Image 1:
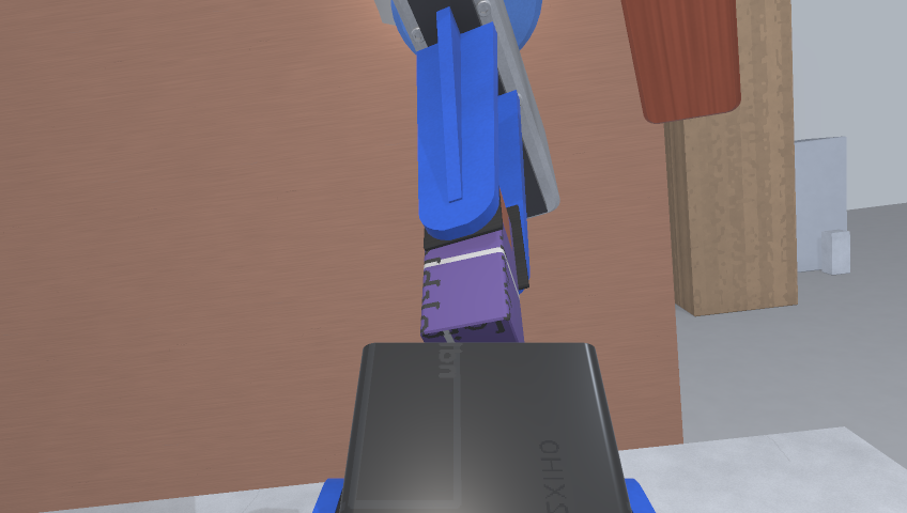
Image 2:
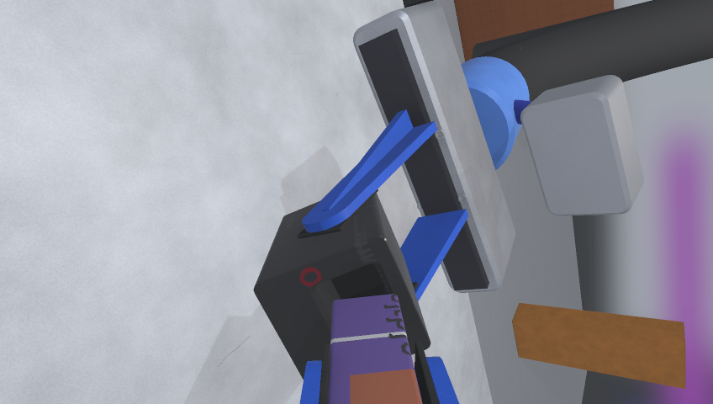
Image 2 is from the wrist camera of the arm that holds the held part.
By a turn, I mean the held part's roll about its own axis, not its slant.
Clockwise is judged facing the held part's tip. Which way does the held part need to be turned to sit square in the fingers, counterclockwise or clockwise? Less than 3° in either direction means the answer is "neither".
counterclockwise
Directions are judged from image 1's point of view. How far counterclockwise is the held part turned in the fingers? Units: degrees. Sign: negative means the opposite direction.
-5
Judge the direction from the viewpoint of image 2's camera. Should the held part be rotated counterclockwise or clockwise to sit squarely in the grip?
clockwise
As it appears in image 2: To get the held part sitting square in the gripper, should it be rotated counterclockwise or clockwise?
clockwise
